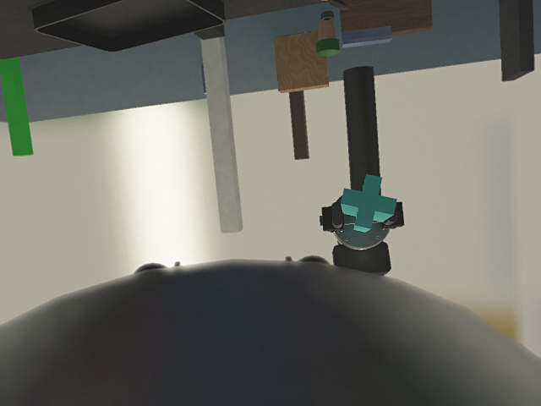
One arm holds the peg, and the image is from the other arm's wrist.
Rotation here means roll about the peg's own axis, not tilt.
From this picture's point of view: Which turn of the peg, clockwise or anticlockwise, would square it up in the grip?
anticlockwise
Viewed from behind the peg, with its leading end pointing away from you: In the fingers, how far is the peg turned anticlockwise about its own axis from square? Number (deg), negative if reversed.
17
